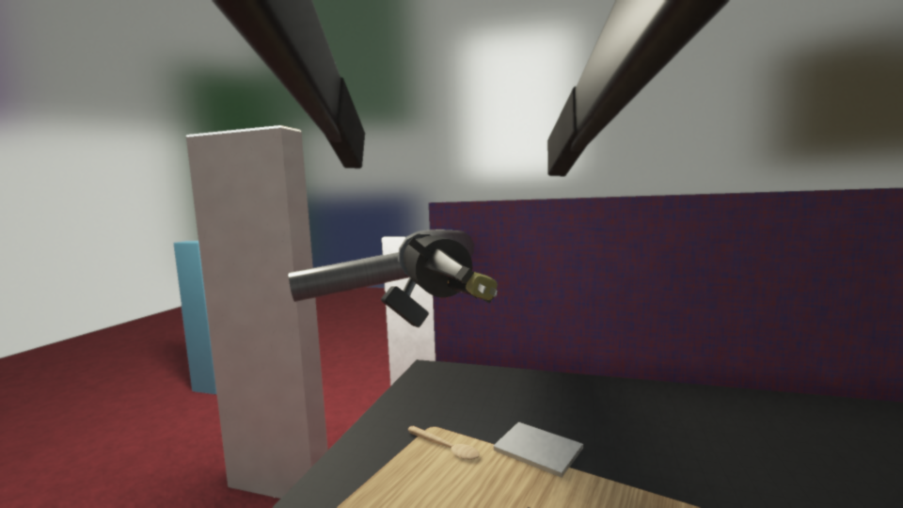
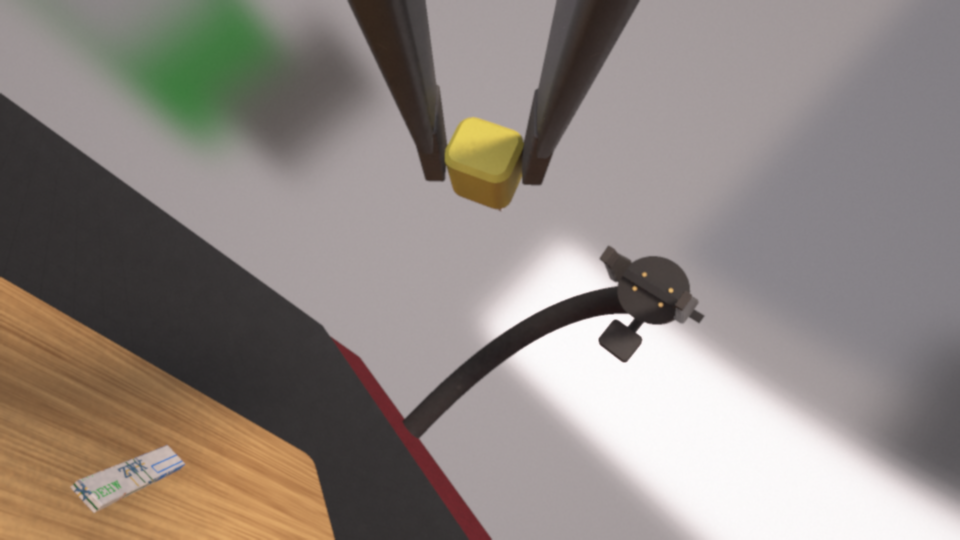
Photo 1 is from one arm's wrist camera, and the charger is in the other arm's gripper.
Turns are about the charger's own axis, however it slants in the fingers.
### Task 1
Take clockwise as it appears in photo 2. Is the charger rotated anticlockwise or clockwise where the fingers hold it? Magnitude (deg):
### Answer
clockwise, 21°
